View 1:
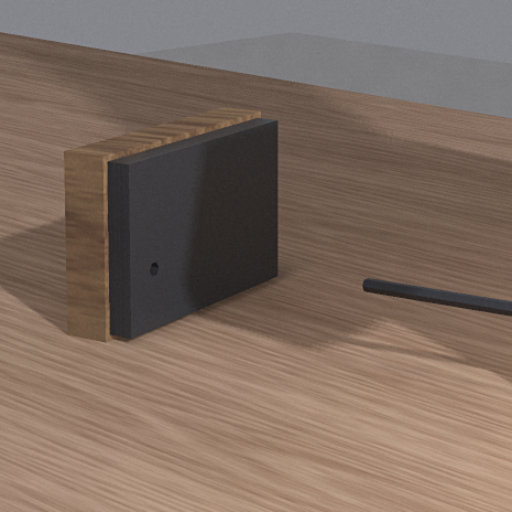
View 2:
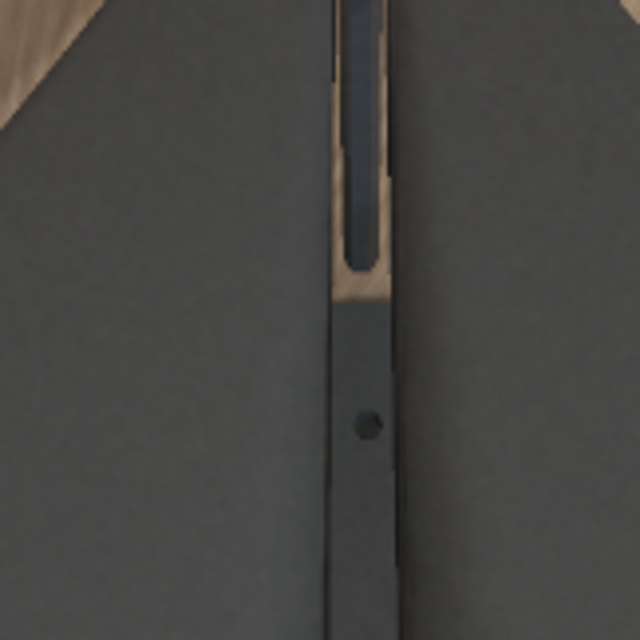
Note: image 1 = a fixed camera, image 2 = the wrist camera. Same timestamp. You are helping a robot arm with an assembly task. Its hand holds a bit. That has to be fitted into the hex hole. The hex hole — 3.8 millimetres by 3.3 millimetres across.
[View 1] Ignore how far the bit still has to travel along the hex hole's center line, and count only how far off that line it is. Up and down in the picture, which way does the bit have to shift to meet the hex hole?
Down
